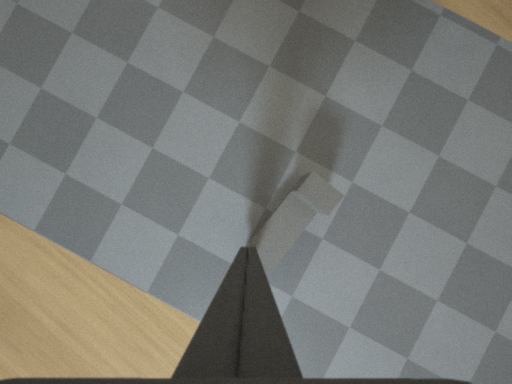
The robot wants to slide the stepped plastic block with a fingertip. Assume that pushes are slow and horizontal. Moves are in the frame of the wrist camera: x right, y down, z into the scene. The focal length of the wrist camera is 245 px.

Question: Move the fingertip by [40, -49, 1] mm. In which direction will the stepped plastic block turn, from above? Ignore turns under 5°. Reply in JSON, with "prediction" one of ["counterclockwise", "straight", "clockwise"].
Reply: {"prediction": "clockwise"}
